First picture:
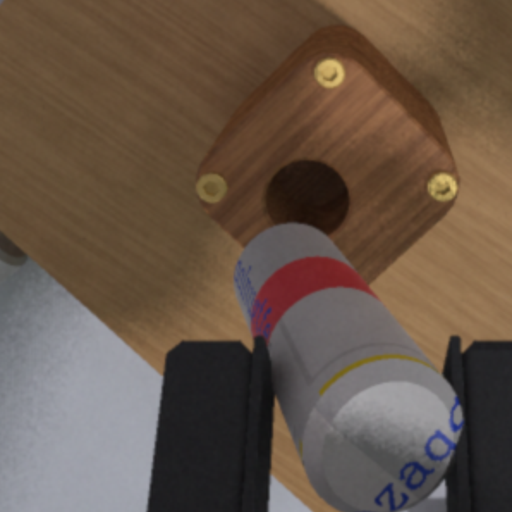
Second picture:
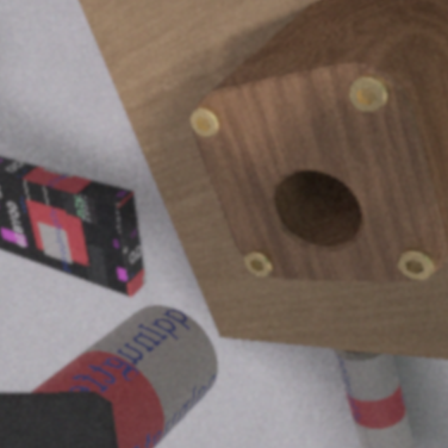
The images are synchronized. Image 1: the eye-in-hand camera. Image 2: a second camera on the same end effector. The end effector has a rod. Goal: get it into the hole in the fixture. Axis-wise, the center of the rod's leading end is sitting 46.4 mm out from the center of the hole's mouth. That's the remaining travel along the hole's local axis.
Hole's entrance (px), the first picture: [307, 201]
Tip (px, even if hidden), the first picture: [287, 273]
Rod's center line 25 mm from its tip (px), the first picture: [322, 334]
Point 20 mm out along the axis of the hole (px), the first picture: [300, 235]
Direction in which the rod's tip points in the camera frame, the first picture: [-0.27, -0.14, 0.95]
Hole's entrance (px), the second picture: [314, 211]
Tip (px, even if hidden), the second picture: [173, 349]
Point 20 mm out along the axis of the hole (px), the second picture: [266, 269]
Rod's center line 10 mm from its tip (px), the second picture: [142, 377]
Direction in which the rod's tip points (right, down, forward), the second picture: [0.61, -0.36, 0.70]
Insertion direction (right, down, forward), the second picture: [0.63, -0.57, 0.52]
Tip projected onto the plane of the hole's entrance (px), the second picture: [299, 202]
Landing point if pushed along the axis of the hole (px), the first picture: [306, 186]

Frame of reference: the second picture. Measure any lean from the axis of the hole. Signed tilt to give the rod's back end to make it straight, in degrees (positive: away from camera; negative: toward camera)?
+15°

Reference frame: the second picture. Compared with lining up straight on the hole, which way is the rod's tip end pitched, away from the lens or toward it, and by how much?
Away from the lens, 15°
